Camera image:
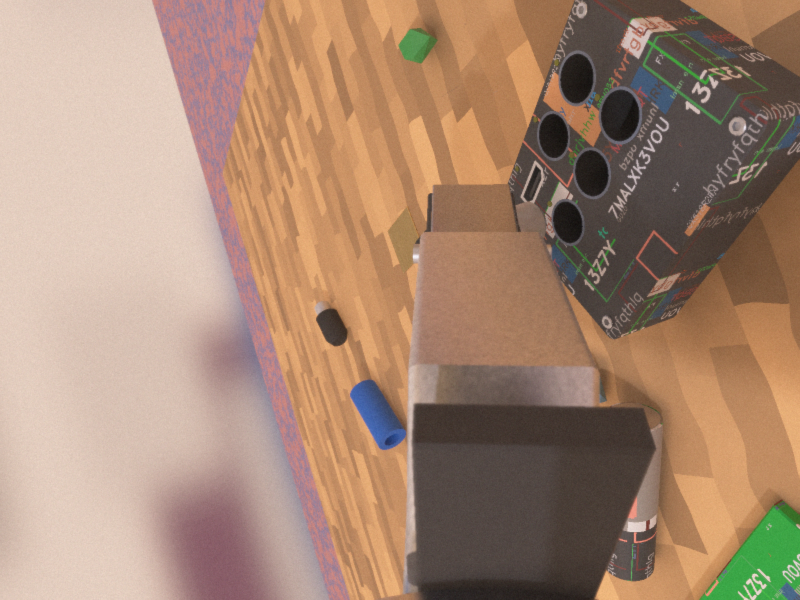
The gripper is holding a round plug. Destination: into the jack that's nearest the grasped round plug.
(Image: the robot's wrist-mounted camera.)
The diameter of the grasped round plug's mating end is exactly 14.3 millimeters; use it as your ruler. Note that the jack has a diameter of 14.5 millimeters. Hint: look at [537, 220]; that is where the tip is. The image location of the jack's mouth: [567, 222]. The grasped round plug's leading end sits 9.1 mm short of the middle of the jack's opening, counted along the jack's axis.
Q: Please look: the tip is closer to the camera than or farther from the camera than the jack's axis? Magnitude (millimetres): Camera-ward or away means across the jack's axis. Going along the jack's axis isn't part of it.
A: farther, 3.9 mm
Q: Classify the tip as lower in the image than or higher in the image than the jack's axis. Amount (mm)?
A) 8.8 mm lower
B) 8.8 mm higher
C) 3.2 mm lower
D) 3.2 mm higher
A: D
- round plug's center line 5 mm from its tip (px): [525, 224]
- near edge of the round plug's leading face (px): [545, 218]
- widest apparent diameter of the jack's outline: 42 px
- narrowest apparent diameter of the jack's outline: 29 px
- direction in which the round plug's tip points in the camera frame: [0.89, -0.33, 0.33]
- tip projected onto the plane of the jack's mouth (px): [558, 215]
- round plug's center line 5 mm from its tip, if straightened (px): [525, 223]
